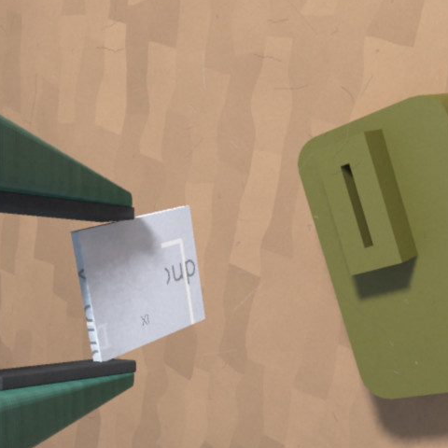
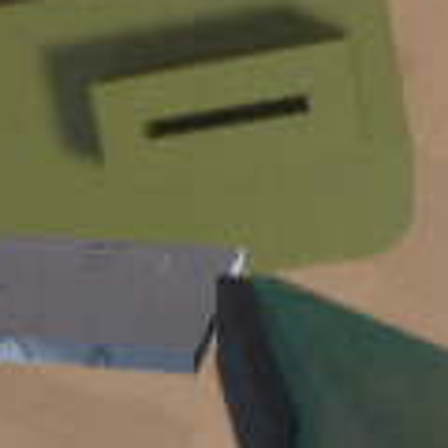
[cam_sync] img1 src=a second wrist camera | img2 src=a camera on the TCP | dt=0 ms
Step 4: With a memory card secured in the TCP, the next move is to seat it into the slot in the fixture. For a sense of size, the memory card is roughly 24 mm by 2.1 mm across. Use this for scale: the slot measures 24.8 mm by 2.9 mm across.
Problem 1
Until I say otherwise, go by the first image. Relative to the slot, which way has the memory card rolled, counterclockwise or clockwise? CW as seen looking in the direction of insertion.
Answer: clockwise

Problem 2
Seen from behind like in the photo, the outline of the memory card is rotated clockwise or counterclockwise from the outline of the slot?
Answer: clockwise

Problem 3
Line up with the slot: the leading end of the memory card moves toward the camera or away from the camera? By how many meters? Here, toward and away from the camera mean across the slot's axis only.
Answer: 0.0000 m

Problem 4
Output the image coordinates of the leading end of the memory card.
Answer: [194, 263]

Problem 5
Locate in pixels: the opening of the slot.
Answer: [357, 206]

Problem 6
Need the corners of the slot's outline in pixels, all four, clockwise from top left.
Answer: [340, 166], [349, 163], [373, 245], [364, 248]

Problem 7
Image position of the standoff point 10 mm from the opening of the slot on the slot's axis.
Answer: [341, 211]

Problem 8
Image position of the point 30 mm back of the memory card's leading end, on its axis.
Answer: [93, 295]

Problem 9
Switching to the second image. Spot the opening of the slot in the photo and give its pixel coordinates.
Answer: [225, 117]

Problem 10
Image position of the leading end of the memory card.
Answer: [120, 250]

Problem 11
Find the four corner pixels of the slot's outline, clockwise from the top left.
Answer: [142, 122], [306, 93], [310, 112], [145, 140]

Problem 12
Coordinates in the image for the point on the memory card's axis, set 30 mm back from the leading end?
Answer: [51, 343]

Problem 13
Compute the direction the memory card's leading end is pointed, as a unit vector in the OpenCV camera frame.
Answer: [0.22, -0.19, 0.96]

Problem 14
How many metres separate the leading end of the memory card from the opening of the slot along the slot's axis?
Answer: 0.0787 m

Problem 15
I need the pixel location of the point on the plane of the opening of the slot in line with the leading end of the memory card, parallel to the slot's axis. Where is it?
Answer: [218, 118]

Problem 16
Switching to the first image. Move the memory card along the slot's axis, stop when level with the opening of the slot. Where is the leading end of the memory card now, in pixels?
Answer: [358, 209]
